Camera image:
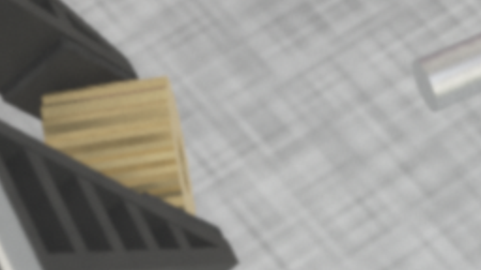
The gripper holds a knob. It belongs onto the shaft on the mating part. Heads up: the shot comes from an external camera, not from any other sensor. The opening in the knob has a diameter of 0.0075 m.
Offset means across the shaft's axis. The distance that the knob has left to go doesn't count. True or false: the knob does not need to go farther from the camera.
True
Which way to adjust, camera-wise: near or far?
Near.
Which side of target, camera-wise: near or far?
Far.
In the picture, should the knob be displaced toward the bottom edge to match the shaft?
Yes
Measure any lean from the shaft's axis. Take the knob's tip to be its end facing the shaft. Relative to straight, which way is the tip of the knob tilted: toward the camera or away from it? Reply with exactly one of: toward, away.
toward
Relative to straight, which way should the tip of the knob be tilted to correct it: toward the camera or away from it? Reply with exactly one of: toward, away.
away
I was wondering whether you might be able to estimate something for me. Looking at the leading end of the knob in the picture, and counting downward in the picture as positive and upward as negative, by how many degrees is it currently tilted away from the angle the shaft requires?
+14°
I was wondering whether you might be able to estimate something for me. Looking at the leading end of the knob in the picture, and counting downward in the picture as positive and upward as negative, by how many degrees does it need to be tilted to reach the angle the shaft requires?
-14°
